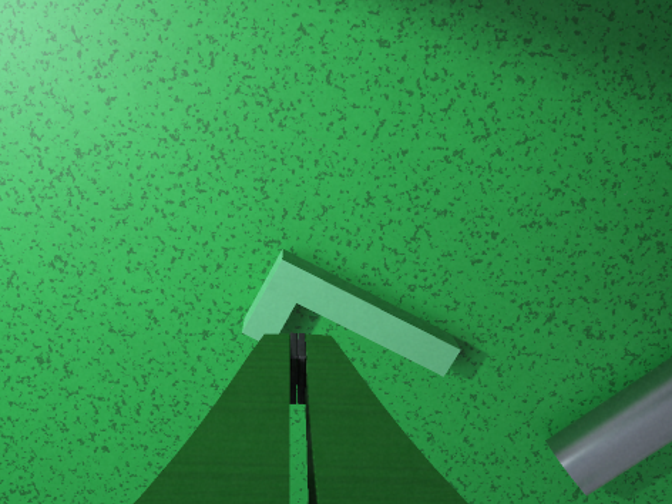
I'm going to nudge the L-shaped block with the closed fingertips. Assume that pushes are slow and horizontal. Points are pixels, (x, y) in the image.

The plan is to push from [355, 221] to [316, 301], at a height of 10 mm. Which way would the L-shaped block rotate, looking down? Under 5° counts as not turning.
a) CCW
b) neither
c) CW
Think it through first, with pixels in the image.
In the image, it goes mostly down.
The center of mass is at [342, 311].
The push's line passes left of the center of mass.
Pushing down, left of the center of mass, turns it counterclockwise.
Answer: a
